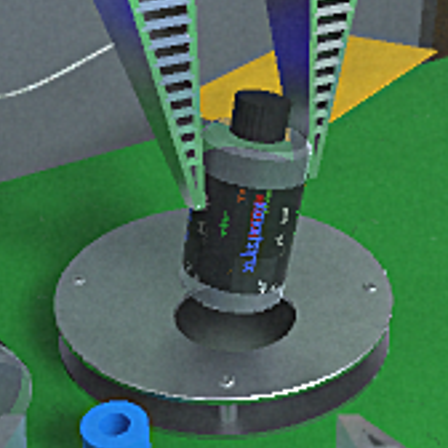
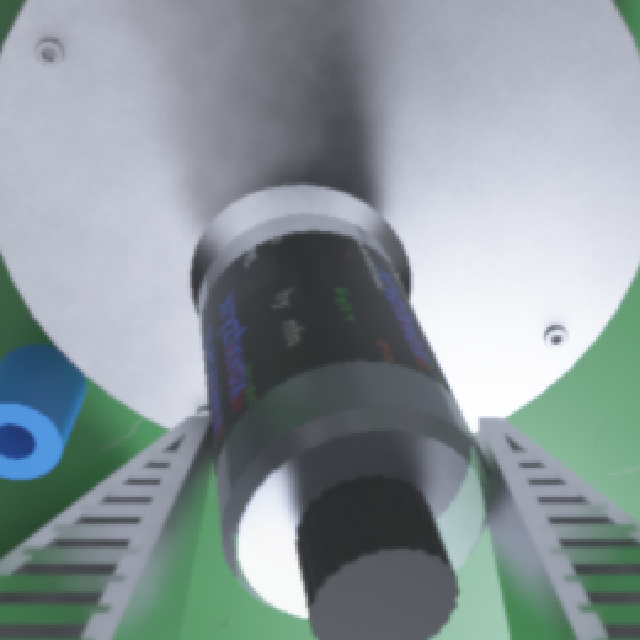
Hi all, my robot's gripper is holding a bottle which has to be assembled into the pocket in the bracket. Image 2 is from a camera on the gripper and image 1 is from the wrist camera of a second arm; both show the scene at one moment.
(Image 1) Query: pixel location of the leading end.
(230, 289)
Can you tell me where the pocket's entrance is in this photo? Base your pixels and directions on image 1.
(234, 313)
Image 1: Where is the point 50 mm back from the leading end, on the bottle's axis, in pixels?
(253, 155)
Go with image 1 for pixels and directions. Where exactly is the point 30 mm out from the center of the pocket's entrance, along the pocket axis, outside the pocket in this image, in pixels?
(233, 240)
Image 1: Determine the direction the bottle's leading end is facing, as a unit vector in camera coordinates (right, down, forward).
[-0.13, 0.90, 0.41]
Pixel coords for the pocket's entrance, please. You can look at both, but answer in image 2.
(301, 285)
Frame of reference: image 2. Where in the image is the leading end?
(298, 297)
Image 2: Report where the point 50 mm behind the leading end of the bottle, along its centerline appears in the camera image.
(352, 489)
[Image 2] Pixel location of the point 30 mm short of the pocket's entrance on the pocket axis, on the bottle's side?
(293, 381)
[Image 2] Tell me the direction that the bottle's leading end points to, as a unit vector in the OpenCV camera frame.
[-0.19, -0.42, 0.89]
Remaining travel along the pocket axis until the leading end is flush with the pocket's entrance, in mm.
9 mm
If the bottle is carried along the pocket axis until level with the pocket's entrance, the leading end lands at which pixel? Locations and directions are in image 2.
(300, 273)
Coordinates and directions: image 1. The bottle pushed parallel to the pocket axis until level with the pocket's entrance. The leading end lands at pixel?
(230, 309)
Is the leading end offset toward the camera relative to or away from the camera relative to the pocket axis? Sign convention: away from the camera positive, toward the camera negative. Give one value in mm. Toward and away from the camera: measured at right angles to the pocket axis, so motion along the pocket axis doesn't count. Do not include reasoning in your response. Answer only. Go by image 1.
2
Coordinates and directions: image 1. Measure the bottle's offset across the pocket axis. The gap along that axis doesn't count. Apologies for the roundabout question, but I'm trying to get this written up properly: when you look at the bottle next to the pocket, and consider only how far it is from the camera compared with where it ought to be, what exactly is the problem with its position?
It's too far from the camera
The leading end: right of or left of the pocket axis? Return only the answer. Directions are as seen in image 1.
Left
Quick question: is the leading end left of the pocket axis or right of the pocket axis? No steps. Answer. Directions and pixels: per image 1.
Left
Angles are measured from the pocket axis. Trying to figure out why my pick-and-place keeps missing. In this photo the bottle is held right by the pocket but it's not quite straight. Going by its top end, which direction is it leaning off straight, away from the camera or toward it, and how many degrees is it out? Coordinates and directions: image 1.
Away from the camera, 5°
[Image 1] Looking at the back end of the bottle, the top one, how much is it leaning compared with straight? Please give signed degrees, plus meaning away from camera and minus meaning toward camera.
+5°
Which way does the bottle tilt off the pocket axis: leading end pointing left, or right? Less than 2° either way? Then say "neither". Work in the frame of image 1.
Left
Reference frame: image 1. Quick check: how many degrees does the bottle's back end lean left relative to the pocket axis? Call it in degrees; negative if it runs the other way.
-10
